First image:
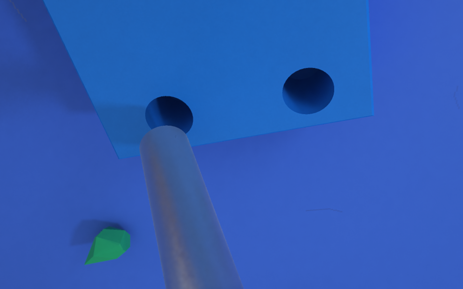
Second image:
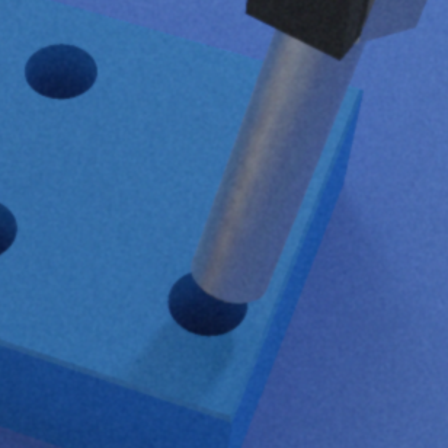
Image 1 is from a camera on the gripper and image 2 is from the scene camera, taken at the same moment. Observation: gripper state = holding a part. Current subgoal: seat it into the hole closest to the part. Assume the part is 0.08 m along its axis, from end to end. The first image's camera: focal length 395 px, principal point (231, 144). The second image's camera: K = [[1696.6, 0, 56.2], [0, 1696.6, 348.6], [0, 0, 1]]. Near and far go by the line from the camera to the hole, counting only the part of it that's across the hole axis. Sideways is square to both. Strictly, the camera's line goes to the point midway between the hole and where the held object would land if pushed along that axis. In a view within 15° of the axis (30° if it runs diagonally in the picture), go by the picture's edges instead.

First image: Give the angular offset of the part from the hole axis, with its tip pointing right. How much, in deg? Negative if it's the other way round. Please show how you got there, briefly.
Tip at (163, 144)
50 mm back along its center line: (201, 279)
If it were straight, that would be at (114, 282)
The difference has a component of 81.4 px right
At about 4.92 px/mm, that's 81.4 / 4.92 = 16.5 mm
Its rear end leans asin(16.5 / 50) = 19° that way, so its tip points left
Final answer: -19

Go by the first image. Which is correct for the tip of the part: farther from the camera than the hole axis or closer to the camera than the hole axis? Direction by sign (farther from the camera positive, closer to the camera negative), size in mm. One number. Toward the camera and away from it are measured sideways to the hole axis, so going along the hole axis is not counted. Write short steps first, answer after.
The first image: tip at (163, 144), hole at (169, 117)
The second image: tip at (227, 281), hole at (207, 302)
Let g be the gap along the axis, d the offset away from the first image's camera, and s the offset to the right in the first image
s ≈ 1.3 mm
In the first image it looks 8.1 mm out along the axis: 0.53 g + 0.85 d - 0.01 s = 8.1
In the second image it looks 4.3 mm out along the axis: 0.56 g - 0.62 d + 0.54 s = 4.3
Solving: g = 10.1 mm, d = 3.3 mm
Final answer: 3.3
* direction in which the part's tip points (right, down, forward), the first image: [-0.29, -0.56, 0.78]
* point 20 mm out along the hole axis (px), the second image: (215, 241)
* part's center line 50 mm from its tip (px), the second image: (311, 58)
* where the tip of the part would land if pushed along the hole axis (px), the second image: (223, 311)
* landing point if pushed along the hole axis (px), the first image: (170, 127)

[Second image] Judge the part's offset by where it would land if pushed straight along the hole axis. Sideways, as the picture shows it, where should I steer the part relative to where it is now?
Further left

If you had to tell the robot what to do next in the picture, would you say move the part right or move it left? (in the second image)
I'd say move it left.
